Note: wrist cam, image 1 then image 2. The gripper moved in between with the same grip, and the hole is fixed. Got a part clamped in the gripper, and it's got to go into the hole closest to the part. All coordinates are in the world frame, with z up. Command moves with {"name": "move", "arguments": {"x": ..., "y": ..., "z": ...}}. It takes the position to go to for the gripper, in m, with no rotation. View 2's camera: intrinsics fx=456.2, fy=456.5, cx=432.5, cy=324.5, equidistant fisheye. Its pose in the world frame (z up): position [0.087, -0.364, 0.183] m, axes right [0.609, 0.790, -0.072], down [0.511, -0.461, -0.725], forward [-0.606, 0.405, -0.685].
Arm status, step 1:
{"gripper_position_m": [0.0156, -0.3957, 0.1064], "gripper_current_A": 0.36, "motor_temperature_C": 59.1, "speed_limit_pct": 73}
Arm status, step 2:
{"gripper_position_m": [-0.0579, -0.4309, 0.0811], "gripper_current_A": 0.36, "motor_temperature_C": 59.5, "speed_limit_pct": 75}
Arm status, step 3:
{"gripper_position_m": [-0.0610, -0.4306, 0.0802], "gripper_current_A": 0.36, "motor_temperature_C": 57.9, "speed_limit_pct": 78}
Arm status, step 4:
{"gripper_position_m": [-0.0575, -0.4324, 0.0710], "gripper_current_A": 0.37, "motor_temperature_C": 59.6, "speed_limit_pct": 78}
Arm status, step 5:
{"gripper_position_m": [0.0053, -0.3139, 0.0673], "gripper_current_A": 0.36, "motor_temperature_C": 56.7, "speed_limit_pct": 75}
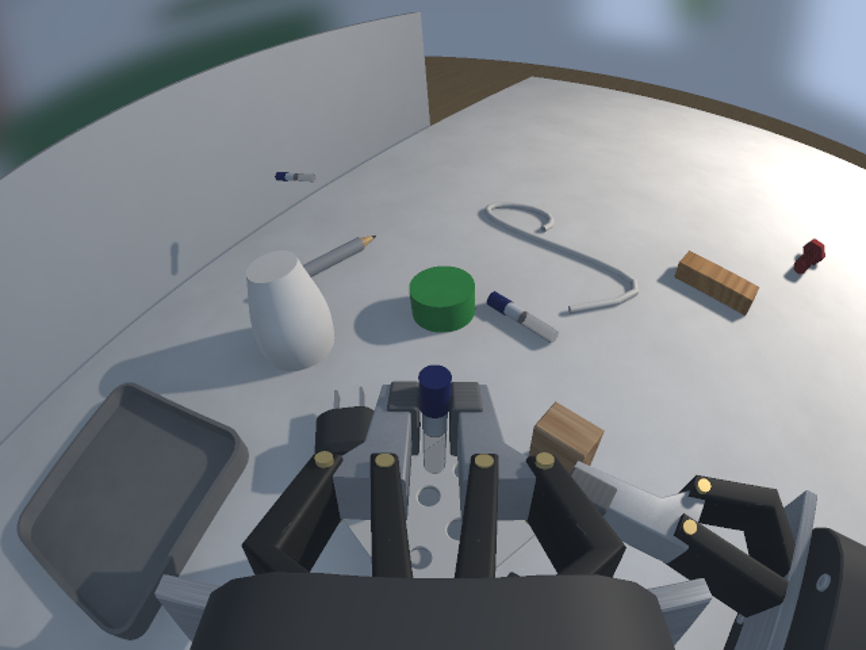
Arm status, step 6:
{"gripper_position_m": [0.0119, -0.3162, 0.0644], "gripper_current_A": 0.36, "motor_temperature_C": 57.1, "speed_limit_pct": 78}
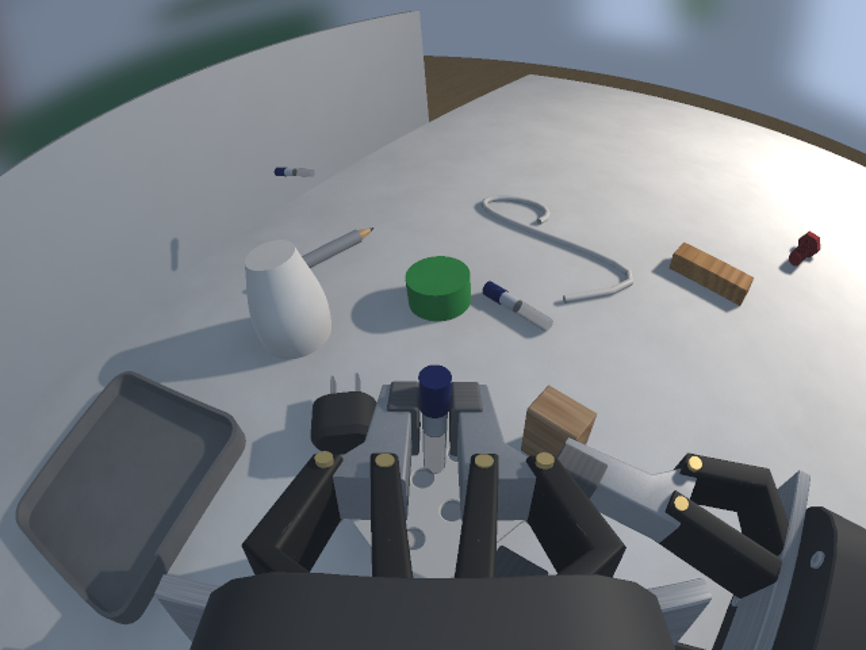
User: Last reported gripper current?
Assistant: 0.36 A

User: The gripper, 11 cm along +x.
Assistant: {"name": "move", "arguments": {"x": 0.1219, "y": -0.3162, "z": 0.0644}}

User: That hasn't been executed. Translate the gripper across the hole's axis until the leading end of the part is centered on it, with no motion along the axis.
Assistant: {"name": "move", "arguments": {"x": 0.0072, "y": -0.3198, "z": 0.0644}}

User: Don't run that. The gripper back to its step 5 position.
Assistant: {"name": "move", "arguments": {"x": 0.0053, "y": -0.3139, "z": 0.0673}}
